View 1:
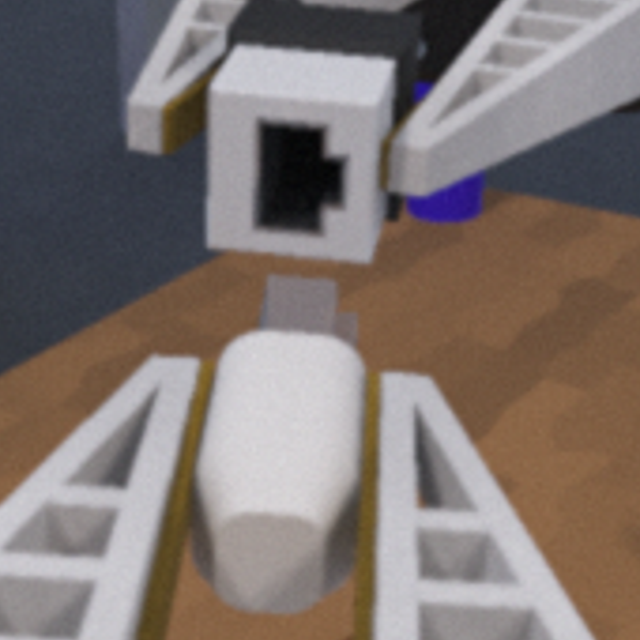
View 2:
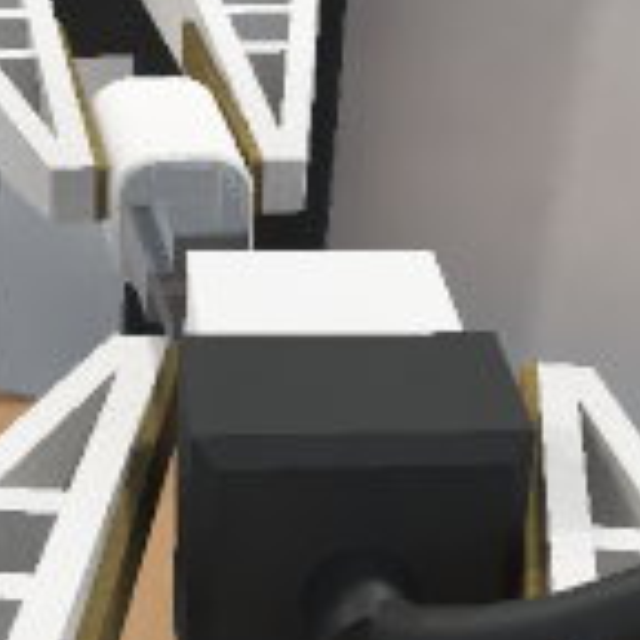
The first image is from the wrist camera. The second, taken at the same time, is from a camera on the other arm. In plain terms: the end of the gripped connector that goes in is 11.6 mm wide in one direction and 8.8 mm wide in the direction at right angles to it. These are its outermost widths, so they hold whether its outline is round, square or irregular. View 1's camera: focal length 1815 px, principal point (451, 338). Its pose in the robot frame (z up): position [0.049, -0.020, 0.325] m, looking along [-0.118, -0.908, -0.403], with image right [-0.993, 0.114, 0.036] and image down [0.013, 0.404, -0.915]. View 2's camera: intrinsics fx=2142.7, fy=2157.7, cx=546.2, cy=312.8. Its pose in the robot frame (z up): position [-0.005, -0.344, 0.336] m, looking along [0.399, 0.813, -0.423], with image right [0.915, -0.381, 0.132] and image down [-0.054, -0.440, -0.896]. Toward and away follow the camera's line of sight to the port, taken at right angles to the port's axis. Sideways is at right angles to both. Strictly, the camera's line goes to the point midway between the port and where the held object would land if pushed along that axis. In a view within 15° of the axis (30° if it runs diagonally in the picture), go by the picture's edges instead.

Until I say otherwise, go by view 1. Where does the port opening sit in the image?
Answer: (290, 177)
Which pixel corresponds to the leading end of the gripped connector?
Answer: (299, 332)
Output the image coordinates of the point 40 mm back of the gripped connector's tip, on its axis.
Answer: (271, 549)
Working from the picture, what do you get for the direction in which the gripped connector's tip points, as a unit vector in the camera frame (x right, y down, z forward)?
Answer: [-0.02, -0.42, 0.91]
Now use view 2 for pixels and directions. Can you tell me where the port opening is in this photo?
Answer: (305, 362)
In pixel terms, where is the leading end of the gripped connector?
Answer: (211, 294)
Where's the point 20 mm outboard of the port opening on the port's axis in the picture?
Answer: (280, 256)
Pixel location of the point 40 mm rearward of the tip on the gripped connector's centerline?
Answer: (147, 129)
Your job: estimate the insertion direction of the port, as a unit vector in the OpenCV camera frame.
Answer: [0.20, 0.42, -0.88]
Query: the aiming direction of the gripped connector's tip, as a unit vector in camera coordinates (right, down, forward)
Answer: [0.30, 0.43, -0.85]
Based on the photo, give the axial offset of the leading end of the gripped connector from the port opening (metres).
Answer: 0.0257 m
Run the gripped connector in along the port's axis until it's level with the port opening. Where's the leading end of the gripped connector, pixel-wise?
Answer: (233, 434)
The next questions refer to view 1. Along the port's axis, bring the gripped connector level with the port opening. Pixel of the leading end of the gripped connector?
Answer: (335, 234)
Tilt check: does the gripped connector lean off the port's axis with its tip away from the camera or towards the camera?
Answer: Away
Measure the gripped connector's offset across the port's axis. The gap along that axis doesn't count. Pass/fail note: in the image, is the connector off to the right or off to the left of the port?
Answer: Off to the right
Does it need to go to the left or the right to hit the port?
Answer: left
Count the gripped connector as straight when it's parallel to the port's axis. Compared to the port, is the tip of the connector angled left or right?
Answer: Left.
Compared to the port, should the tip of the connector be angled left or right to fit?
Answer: Right.
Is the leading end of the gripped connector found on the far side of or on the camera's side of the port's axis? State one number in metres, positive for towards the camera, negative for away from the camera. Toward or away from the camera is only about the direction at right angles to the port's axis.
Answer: -0.0041
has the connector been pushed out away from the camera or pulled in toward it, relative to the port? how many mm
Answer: pushed out away from the camera, 4.1 mm
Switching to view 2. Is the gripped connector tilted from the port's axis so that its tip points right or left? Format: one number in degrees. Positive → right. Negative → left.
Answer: +5.4
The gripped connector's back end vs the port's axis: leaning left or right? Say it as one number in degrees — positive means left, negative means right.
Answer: +5.4
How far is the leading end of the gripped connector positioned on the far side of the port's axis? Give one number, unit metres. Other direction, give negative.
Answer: +0.0048
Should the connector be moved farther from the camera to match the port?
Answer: No
